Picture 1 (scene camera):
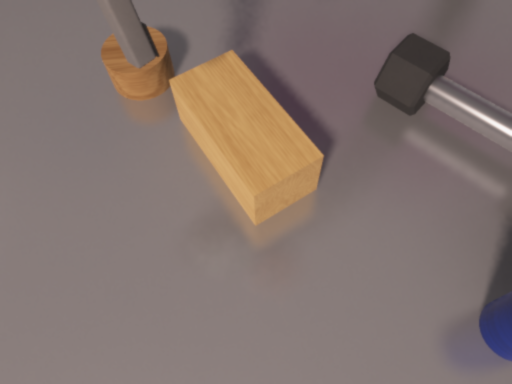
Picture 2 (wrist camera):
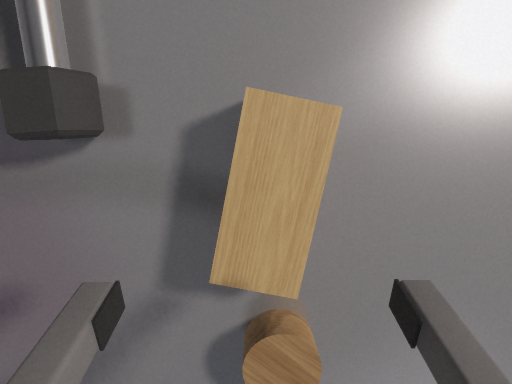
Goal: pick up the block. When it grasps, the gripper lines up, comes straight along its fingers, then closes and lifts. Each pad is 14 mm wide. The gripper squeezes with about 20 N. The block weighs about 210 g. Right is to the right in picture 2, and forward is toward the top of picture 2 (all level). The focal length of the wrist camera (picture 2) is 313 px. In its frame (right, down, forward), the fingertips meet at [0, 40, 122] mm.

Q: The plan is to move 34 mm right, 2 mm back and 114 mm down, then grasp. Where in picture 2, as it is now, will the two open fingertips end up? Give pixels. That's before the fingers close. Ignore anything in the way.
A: [230, 223] and [370, 222]

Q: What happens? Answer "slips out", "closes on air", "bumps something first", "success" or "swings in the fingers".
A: bumps something first
